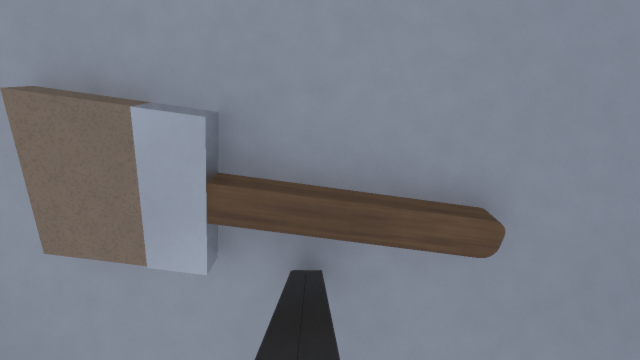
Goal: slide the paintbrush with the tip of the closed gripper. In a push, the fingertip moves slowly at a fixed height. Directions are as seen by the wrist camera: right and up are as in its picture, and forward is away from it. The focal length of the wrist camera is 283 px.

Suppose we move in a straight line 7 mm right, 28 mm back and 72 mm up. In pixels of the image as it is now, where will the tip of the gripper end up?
(321, 112)

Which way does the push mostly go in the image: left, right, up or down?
up

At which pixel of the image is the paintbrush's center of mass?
(206, 196)

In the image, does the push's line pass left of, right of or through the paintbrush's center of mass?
Right of it

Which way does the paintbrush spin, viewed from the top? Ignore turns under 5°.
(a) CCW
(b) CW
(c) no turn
a
